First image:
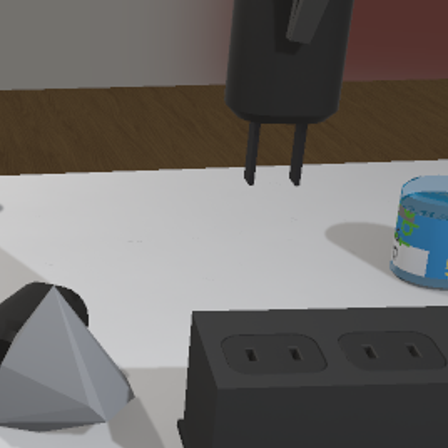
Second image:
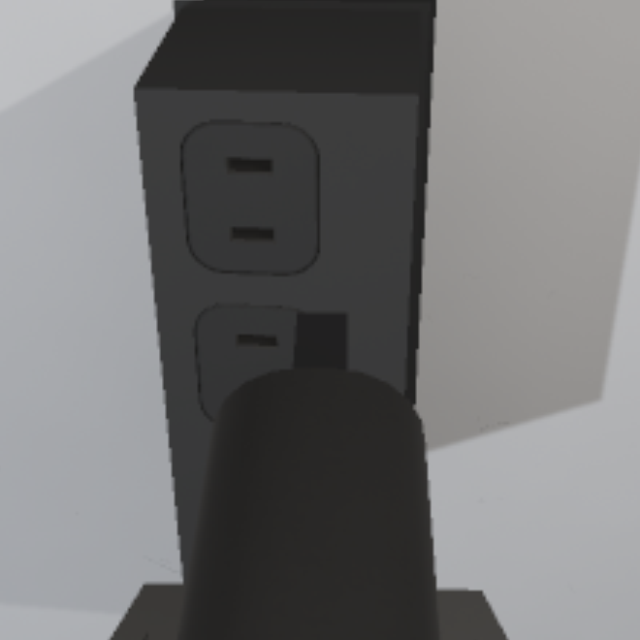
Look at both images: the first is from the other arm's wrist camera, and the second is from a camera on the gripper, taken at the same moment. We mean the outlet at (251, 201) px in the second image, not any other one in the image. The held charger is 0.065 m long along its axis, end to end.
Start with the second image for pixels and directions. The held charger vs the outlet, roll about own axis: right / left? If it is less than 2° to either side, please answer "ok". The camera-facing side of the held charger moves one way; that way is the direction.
ok
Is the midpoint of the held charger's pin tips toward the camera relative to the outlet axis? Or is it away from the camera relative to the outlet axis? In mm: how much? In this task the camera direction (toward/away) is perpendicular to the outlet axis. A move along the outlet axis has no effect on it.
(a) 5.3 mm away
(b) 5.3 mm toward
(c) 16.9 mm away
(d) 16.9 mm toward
b
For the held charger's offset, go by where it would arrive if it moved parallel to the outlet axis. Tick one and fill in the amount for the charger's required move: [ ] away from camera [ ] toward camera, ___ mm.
Away from camera, 5.3 mm
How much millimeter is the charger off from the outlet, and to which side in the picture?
14.8 mm to the right
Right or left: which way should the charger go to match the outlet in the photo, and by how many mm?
Left, 14.8 mm
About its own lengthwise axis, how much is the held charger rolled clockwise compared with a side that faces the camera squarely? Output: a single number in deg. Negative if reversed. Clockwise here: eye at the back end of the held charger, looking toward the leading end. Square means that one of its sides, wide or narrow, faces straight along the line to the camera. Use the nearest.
-2
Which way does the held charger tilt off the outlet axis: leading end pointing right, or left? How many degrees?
left, 4°
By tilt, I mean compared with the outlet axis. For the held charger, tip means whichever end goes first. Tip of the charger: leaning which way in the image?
Left
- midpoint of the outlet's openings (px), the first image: (273, 353)
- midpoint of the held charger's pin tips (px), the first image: (271, 182)
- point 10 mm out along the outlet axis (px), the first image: (277, 322)
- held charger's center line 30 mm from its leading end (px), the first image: (284, 71)
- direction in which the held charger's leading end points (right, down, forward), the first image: [-0.03, 0.87, 0.49]
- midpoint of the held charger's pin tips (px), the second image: (323, 356)
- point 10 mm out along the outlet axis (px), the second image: (242, 231)
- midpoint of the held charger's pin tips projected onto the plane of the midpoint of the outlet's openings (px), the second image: (346, 193)
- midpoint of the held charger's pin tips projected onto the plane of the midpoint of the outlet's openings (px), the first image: (255, 327)
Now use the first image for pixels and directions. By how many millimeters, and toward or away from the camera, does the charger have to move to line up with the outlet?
14.5 mm toward the camera.
